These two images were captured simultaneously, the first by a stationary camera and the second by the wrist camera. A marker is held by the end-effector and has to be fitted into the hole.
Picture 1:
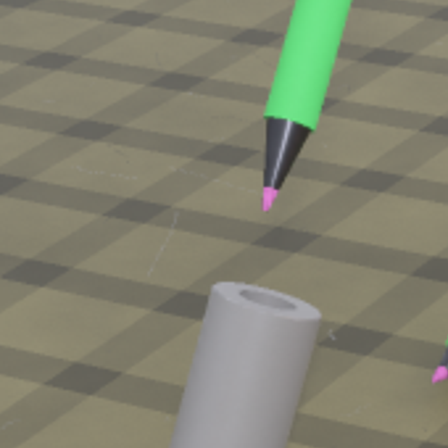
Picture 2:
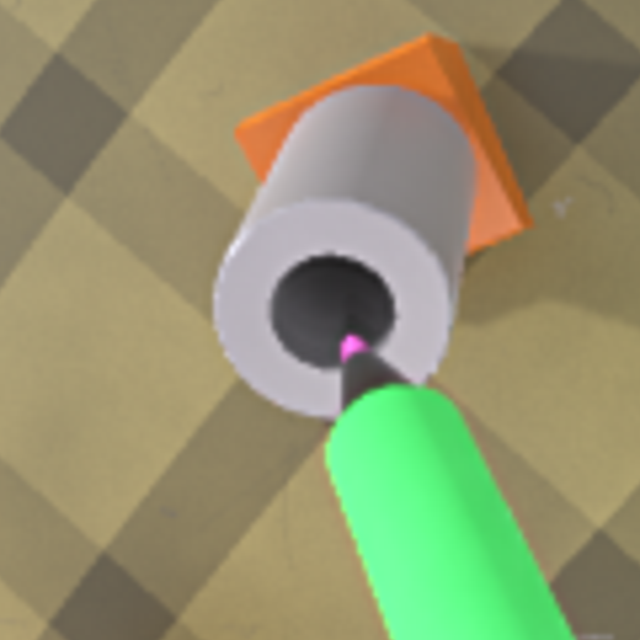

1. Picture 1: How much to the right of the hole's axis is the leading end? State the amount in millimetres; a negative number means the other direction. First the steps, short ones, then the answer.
Leading end at (265, 210), hole at (267, 300)
Gap along the axis ≈ 19.2 mm
Pushed straight in, it lands at (243, 290)
Its miss has a component of 26.1 px left
Scale that way ≈ 4.37 px/mm
Offset = 26.1 / 4.37 = 6.0 mm
So: -6.0

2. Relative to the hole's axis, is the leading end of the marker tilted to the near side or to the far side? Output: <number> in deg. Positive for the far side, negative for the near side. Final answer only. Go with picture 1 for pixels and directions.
-18

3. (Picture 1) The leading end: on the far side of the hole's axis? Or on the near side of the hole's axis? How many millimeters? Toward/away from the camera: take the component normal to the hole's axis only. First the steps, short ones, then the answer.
Picture 1: leading end at (265, 210), hole at (267, 300)
Picture 2: leading end at (351, 341), hole at (332, 313)
Let g be the gap along the axis, d the offset away from picture 1's camera, and s the offset to the right in picture 1
s ≈ -6.0 mm
In picture 1 it looks 19.5 mm out along the axis: 0.98 g + 0.2 d = 19.5
In picture 2 it looks 2.6 mm across the axis (right is positive): 0.99 d + 0.12 s = 2.6
Solving: g = 19.2 mm, d = 3.4 mm
So: Far side, 3.4 mm
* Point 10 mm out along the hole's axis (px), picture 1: (279, 258)
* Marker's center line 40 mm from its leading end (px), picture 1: (311, 44)
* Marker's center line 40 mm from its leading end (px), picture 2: (452, 571)
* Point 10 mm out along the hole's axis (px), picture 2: (320, 351)
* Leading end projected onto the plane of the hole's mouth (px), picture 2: (373, 268)

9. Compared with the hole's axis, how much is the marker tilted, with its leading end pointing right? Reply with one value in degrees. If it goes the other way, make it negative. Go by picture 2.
-18
